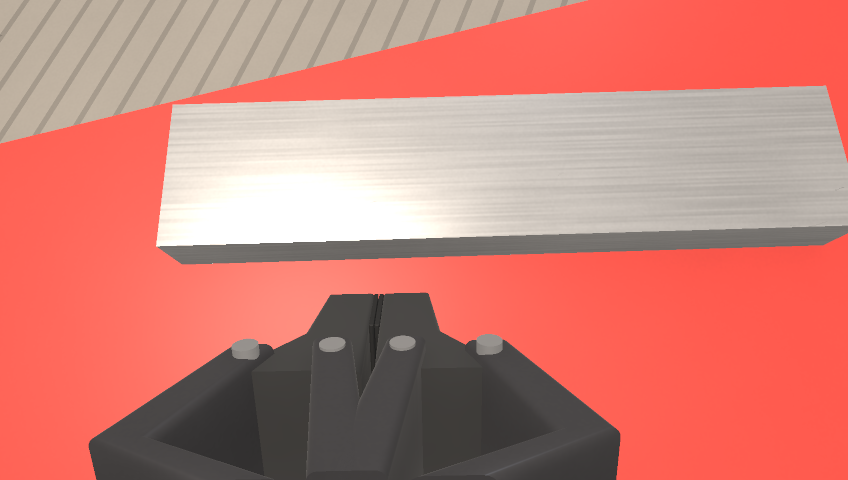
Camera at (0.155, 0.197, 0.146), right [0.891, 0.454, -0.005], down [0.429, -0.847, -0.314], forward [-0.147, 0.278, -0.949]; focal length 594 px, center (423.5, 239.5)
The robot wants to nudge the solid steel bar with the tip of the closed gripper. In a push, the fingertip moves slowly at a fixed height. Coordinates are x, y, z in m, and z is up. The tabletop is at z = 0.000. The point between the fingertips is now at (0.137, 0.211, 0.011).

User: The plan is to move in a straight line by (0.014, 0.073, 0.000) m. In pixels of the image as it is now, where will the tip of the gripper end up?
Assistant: (564, 109)

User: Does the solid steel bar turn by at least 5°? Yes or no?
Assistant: No
